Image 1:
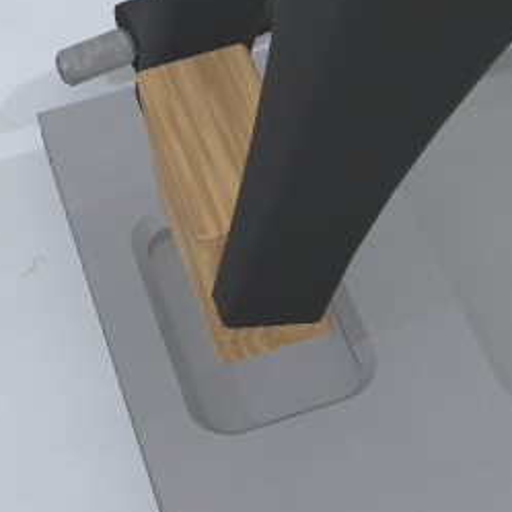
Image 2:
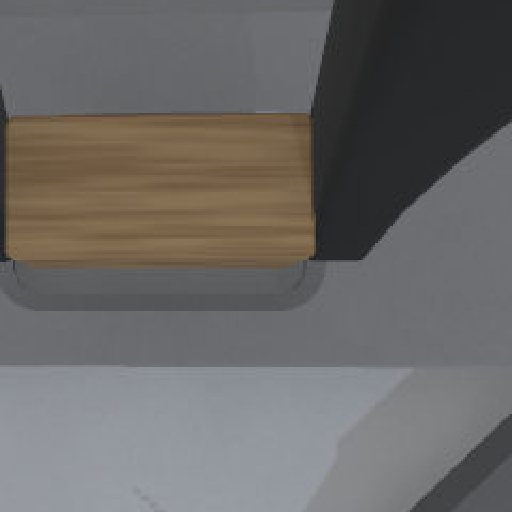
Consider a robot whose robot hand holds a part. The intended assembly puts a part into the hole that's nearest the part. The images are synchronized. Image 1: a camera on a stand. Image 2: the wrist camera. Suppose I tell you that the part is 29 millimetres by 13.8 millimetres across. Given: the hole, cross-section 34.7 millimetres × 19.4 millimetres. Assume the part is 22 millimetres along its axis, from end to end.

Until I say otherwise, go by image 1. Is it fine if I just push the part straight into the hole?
Yes. It's lined up and straight, so push it straight in.
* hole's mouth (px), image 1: [249, 297]
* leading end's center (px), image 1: [242, 261]
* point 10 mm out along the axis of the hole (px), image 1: [240, 243]
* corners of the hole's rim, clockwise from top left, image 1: [139, 223], [281, 181], [369, 378], [212, 428]
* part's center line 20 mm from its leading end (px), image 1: [224, 145]
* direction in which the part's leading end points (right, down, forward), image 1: [0.08, 0.78, 0.63]
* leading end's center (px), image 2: [158, 206]
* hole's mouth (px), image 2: [157, 211]
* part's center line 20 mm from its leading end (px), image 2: [157, 188]
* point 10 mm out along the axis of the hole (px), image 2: [157, 203]
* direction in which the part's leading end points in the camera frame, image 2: [0.09, 0.10, 0.99]
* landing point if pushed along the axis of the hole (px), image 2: [158, 212]
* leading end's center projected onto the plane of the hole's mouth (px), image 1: [248, 298]
